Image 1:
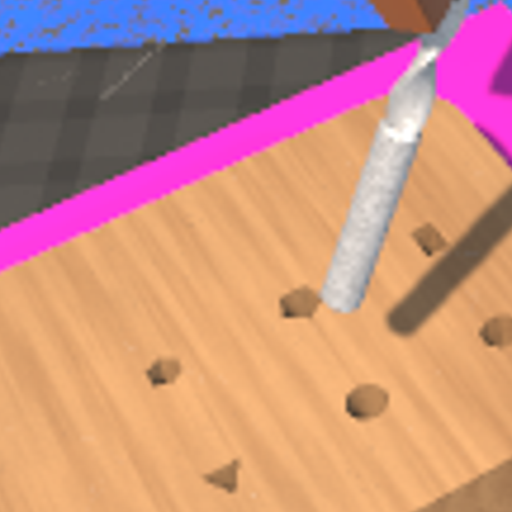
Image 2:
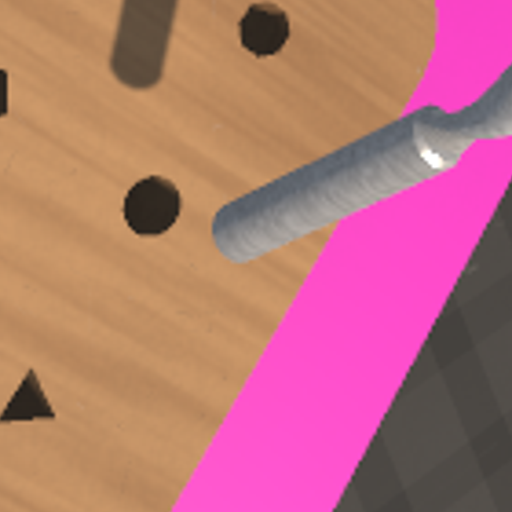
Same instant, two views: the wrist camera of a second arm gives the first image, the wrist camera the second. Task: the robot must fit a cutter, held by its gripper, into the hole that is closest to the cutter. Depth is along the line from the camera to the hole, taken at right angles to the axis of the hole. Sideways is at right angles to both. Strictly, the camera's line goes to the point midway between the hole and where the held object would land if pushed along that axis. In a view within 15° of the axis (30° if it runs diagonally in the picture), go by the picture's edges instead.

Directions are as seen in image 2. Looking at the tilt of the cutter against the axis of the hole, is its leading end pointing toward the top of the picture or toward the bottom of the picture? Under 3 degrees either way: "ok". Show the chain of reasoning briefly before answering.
Leading end at (233, 234)
30 mm back along its center line: (470, 121)
If it were straight, that would be at (396, 290)
The difference has a component of 187.3 px toward the top of the picture
At about 13.85 px/mm, that's 187.3 / 13.85 = 13.5 mm
Its back end leans asin(13.5 / 30) = 27° that way, so its leading end points toward the bottom of the picture
Final answer: Down
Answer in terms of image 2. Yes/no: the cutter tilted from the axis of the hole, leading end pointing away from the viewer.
No
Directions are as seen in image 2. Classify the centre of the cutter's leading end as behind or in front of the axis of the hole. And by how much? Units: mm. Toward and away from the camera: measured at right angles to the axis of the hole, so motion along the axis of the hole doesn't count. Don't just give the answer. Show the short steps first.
Image 2: leading end at (233, 234), hole at (152, 206)
Image 1: leading end at (339, 301), hole at (367, 401)
Let g be the gap along the axis, d the offset away from image 2's camera, and s the offset downward in image 2
s ≈ 0.1 mm
In image 2 it looks 7.4 mm out along the axis: 0.37 g + 0.93 d = 7.4
In image 1 it looks 12.7 mm out along the axis: 0.62 g - 0.7 d - 0.36 s = 12.7
Solving: g = 20.4 mm, d = -0.1 mm
Final answer: 0.1 mm in front
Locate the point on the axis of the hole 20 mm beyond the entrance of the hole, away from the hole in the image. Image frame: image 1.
(341, 303)
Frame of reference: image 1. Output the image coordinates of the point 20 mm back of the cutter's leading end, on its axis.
(385, 171)
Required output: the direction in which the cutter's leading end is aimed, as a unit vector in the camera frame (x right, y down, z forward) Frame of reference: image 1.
[-0.33, 0.82, 0.47]
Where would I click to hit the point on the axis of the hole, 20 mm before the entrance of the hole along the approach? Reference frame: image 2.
(232, 233)
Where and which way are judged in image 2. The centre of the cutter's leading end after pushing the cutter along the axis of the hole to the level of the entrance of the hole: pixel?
(151, 206)
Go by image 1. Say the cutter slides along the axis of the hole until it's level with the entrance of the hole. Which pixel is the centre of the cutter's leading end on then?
(366, 401)
